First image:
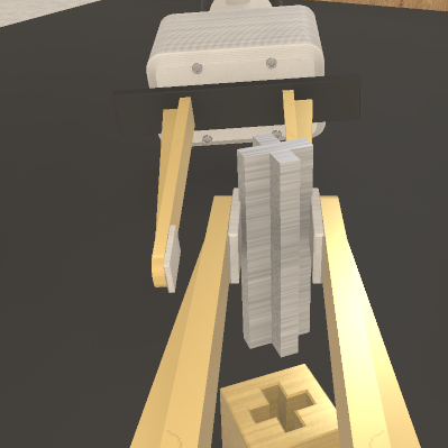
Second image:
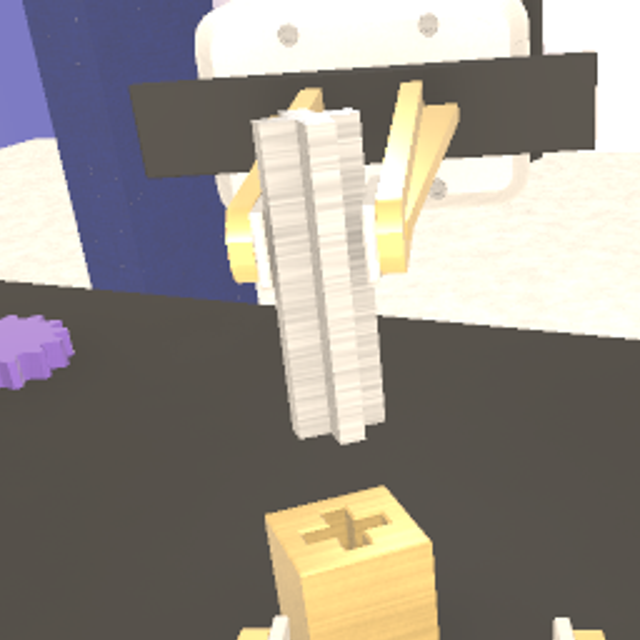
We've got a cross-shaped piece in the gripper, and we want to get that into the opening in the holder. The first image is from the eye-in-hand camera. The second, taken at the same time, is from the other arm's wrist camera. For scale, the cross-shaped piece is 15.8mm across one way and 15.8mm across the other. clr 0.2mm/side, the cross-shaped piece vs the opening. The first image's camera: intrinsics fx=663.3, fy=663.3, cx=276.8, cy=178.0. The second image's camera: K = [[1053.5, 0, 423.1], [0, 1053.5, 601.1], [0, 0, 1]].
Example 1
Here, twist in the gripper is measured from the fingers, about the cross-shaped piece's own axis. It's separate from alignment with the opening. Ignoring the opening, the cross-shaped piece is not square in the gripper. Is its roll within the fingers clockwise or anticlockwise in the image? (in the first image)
Anticlockwise

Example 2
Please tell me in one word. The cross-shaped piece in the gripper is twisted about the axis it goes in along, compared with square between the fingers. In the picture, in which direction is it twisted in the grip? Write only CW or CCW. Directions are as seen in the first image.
CCW

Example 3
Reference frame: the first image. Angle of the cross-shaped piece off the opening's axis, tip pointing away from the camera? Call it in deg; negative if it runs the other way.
1

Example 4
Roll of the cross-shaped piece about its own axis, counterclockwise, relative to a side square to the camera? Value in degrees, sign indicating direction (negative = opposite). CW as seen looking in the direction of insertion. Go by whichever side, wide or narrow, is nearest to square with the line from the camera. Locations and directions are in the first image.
22
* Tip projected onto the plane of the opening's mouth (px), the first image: [276, 401]

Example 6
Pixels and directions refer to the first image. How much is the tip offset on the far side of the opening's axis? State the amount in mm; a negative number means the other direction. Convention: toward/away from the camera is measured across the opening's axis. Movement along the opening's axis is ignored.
1.7

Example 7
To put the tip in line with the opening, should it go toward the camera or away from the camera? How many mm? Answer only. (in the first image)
1.7 mm toward

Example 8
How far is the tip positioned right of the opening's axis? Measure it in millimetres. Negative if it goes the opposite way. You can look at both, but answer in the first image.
-1.4
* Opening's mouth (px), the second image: [345, 526]
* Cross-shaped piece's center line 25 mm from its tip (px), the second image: [324, 284]

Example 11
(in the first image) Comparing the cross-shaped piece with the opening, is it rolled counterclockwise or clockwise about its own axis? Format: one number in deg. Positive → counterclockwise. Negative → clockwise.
0
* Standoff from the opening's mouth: 21.6 mm
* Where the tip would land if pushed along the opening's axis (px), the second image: [352, 531]
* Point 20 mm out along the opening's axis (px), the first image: [282, 344]
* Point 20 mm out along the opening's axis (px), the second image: [333, 430]
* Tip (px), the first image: [276, 334]
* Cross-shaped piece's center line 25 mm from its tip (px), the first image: [276, 248]
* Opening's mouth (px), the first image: [281, 405]
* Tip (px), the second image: [339, 425]
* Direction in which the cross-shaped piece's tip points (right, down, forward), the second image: [0.06, 0.84, 0.54]
